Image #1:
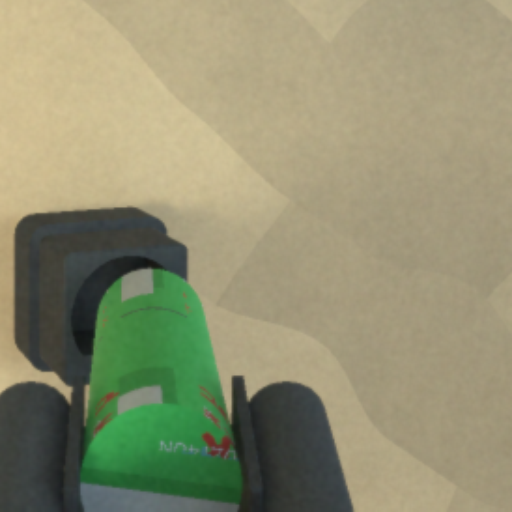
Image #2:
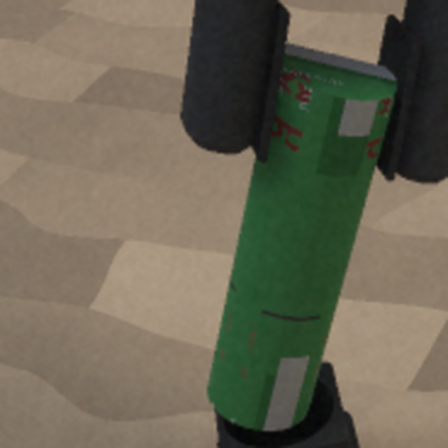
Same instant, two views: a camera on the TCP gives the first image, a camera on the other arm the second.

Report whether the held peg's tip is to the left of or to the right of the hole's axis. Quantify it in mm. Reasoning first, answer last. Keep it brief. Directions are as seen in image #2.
Tip at (258, 396), hole at (278, 409)
Gap along the axis ≈ 3.4 mm
Pushed straight in, it lands at (262, 410)
Its miss has a component of 16.4 px to the left
Scale that way ≈ 5.45 px/mm
Offset = 16.4 / 5.45 = 3.0 mm
Answer: Left, 3.0 mm
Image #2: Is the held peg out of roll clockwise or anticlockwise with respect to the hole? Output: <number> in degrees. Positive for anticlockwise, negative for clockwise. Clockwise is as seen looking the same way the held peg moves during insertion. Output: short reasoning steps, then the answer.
Across its tip, its midline runs from (207, 388) to (308, 404)
Matched to the hole, that would run from (207, 393) to (308, 400)
So it's rolled about 8° clockwise
Answer: -8
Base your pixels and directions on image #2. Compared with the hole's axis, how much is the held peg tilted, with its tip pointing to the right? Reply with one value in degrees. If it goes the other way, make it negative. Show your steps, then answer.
Tip at (258, 396)
50 mm back along its center line: (315, 162)
If it were straight, that would be at (200, 161)
The difference has a component of 111.9 px to the right
At about 6.37 px/mm, that's 111.9 / 6.37 = 17.6 mm
Its tail end leans asin(17.6 / 50) = 21° that way, so its tip points to the left
Answer: -21
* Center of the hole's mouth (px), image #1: (127, 314)
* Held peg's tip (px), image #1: (150, 322)
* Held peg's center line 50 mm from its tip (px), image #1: (157, 431)
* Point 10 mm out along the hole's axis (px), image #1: (148, 330)
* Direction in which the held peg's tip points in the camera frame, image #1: [0.00, -0.01, 1.00]
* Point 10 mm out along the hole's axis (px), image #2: (269, 369)
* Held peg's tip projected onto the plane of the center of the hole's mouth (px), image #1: (143, 317)
